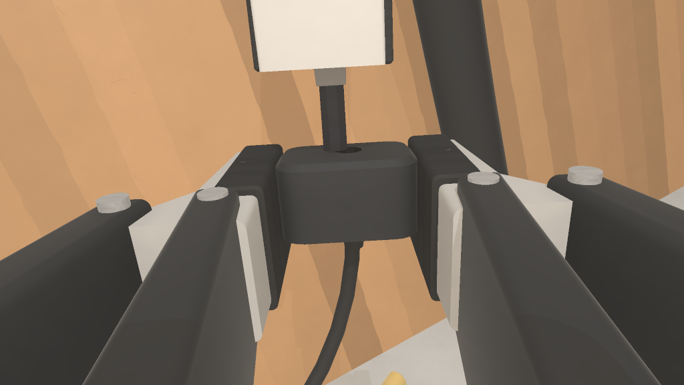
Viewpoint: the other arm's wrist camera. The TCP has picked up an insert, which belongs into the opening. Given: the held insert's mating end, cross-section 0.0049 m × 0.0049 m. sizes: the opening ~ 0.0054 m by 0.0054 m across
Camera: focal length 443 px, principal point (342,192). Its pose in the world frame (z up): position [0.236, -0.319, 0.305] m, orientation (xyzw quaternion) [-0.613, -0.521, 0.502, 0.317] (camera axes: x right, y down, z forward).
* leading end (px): (335,149)
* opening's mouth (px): (348,150)
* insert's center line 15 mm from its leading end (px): (330,75)
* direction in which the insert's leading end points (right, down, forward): [0.06, 0.96, 0.26]
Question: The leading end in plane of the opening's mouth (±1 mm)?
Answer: yes
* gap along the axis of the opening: 0.3 mm
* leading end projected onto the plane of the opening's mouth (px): (335,150)
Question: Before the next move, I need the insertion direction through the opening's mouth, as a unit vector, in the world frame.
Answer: [0.00, -0.23, -0.97]
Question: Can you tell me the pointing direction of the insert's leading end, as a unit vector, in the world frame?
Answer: [0.06, -0.22, -0.97]
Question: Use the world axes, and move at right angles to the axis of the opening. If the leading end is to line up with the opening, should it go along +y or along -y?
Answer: +y
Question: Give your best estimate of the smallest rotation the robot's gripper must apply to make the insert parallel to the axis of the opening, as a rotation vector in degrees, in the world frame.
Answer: [0, 3, -1]
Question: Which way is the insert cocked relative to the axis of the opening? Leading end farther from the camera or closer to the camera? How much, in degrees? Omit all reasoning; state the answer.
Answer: closer, 3.6°
